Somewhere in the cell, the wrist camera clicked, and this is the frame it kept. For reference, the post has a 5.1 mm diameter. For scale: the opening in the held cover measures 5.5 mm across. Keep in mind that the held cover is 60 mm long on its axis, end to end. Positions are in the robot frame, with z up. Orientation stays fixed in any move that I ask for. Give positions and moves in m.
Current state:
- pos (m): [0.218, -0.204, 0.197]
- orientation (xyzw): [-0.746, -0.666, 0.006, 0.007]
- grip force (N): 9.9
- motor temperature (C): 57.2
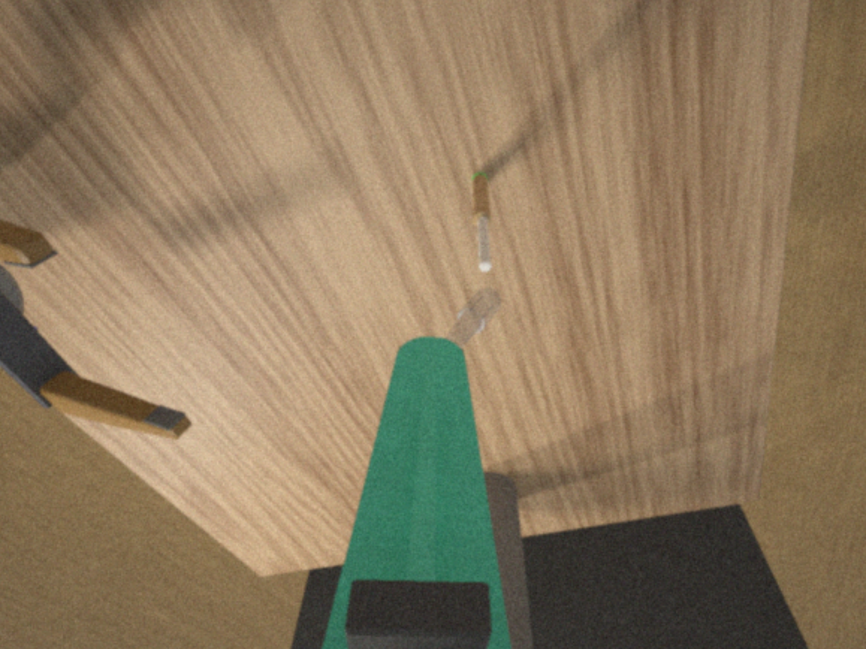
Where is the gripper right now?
[0.218, -0.204, 0.197]
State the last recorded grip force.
9.9 N
